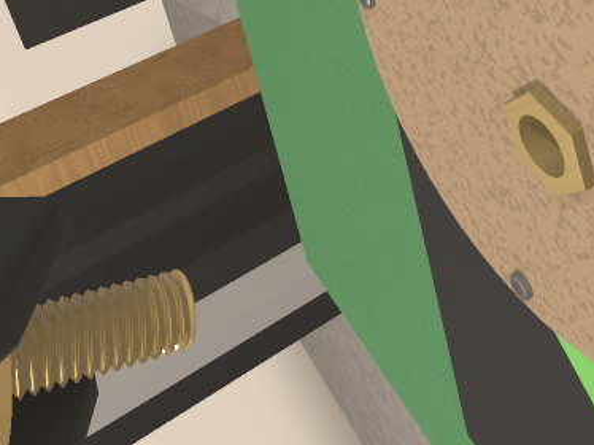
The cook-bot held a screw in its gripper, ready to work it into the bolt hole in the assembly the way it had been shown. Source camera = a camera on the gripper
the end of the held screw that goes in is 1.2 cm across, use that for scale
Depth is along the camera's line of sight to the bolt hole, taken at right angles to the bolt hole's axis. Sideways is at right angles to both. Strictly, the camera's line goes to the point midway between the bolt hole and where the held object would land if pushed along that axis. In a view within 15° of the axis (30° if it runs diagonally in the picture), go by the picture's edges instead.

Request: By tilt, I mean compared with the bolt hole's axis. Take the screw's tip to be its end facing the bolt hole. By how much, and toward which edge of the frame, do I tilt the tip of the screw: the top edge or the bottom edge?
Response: 14° toward the top edge
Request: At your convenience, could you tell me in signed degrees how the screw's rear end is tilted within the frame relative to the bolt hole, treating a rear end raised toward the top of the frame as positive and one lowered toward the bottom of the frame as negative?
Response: +14°
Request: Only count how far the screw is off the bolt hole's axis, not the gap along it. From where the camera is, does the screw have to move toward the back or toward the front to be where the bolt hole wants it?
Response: back
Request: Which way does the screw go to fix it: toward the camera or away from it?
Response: Away from the camera, 8.1 mm.
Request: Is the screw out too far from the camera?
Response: No
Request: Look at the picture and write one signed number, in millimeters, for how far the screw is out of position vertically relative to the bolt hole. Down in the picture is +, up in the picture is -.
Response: -6.9 mm
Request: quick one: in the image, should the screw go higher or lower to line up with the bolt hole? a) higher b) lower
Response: b
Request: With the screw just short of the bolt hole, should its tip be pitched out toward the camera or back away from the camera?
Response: Out toward the camera
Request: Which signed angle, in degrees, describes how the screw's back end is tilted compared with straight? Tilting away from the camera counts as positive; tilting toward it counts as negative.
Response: -18°
